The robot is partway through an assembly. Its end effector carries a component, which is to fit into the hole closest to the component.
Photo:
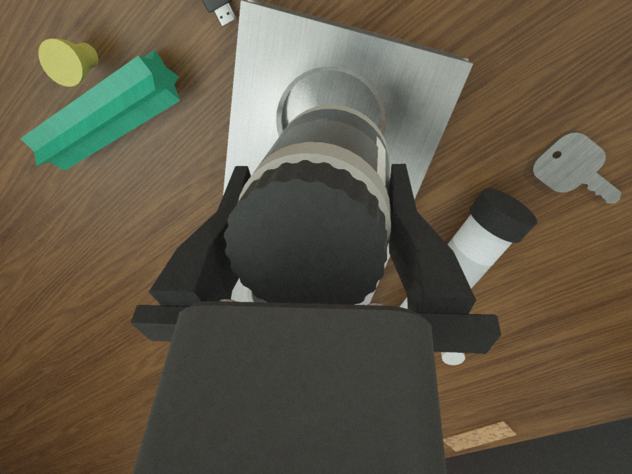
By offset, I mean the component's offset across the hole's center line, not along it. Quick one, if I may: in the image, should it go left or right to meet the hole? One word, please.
left
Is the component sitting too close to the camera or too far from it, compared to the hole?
Too far
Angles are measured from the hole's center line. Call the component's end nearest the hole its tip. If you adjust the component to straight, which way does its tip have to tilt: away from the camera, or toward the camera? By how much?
Toward the camera, 2 degrees
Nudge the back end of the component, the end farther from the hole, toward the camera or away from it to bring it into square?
Away from it
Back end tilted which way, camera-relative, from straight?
Toward the camera.
